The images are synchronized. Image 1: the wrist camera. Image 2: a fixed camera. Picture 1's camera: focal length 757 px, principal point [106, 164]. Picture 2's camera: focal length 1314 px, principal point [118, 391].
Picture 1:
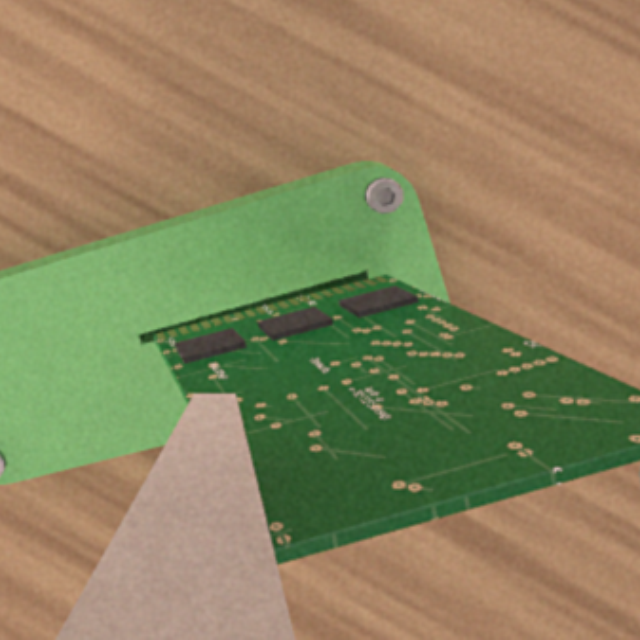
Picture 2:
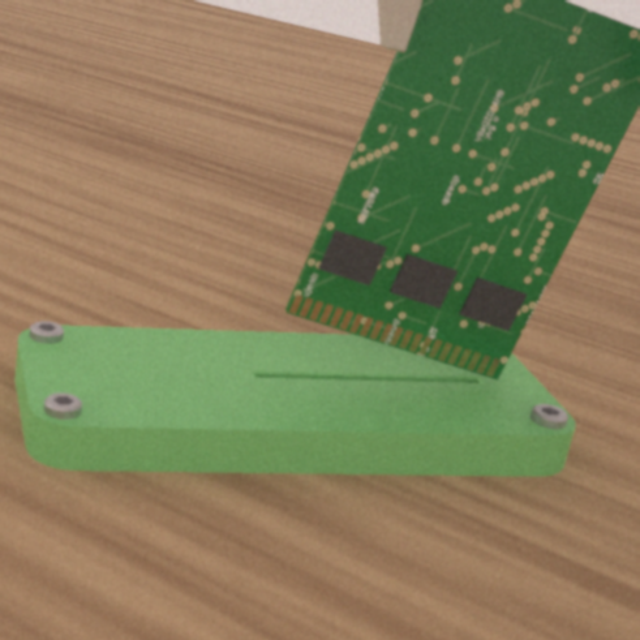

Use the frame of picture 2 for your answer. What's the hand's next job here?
Swing the held circuit board's back end 13° to the left and 5° nearer to the camera, pivoting on its leading end. Roll it 6° anticlockwise, as seen from its back end. Shift the held circuit board 3.1 mm to the left and 2.6 mm nearer to the camera. Then slide it straight in.
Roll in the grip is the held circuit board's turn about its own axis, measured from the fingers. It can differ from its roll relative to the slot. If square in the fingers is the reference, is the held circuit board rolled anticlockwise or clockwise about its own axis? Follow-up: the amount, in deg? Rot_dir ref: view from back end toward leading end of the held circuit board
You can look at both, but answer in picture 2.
Anticlockwise, 11°
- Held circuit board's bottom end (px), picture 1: [271, 308]
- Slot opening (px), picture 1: [251, 309]
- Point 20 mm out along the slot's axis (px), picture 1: [257, 350]
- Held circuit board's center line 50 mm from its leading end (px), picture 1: [412, 422]
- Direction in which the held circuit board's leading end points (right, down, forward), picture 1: [-0.09, -0.07, 0.99]
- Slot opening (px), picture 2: [368, 377]
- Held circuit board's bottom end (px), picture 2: [392, 345]
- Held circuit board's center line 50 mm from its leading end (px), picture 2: [514, 89]
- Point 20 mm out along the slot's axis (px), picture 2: [389, 276]
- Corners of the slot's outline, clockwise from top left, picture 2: [253, 371], [477, 377], [481, 382], [256, 376]
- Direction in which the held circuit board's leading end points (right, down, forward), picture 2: [-0.33, 0.86, 0.39]
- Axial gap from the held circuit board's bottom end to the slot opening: 6.0 mm
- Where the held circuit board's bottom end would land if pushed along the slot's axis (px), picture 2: [386, 374]
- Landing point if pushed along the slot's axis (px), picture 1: [269, 297]
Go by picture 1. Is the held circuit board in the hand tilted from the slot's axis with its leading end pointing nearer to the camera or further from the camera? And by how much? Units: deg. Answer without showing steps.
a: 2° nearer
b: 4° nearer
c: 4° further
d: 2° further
d
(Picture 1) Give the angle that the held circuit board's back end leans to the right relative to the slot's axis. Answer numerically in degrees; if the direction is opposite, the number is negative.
14
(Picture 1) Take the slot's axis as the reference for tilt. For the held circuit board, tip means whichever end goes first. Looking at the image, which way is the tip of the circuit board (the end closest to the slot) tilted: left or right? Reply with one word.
left
